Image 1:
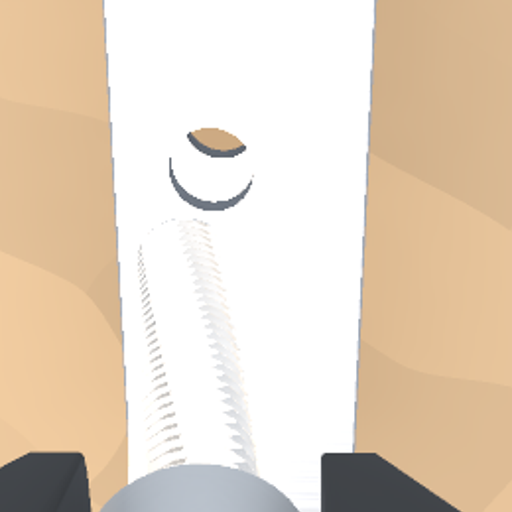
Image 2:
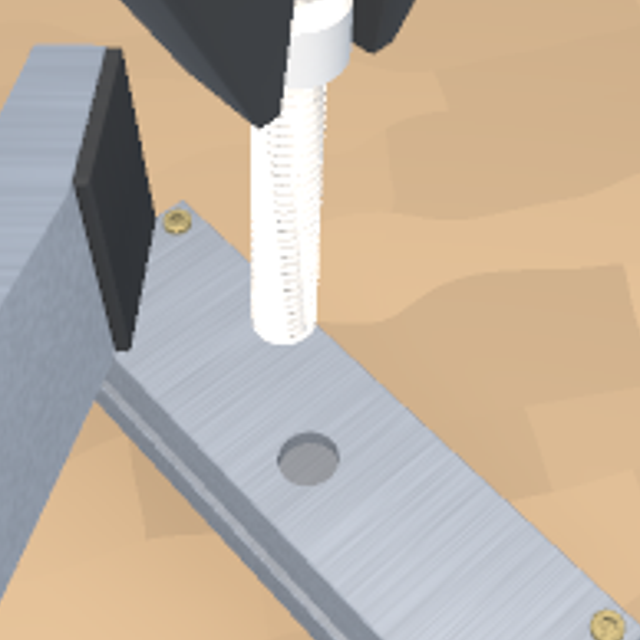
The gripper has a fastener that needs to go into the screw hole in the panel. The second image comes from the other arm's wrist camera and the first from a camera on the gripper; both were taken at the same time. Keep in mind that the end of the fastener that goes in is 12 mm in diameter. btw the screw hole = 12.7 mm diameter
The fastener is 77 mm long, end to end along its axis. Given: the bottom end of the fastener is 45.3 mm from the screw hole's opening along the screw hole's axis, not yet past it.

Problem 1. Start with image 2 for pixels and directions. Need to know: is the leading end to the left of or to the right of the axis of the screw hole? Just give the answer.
Left
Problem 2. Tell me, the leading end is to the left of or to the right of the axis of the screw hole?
Left
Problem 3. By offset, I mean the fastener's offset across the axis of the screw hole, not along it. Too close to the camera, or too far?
Too far.
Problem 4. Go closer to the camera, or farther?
Closer.
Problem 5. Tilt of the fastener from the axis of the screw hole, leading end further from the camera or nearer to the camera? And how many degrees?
4° nearer
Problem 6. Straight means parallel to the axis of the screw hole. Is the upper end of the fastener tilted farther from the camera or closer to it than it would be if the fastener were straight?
farther
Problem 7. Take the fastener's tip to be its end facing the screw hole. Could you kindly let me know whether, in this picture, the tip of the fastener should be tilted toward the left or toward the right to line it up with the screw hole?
The tip should be tilted toward the right.
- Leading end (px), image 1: (184, 263)
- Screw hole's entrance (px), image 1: (211, 170)
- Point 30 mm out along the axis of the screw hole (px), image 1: (197, 245)
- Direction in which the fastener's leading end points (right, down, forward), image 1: [-0.10, -0.56, 0.83]
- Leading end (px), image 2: (283, 321)
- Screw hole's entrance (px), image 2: (308, 458)
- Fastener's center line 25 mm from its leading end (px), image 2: (285, 228)
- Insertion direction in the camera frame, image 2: [-0.02, 0.67, 0.74]
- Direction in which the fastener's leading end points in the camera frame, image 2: [-0.08, 0.72, 0.69]
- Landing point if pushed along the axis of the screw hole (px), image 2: (295, 448)
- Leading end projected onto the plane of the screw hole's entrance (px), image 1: (208, 145)
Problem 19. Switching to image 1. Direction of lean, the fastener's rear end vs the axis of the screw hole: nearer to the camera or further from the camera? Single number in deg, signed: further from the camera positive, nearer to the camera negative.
-2
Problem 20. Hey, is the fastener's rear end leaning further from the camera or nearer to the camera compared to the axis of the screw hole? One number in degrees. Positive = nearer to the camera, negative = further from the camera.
2
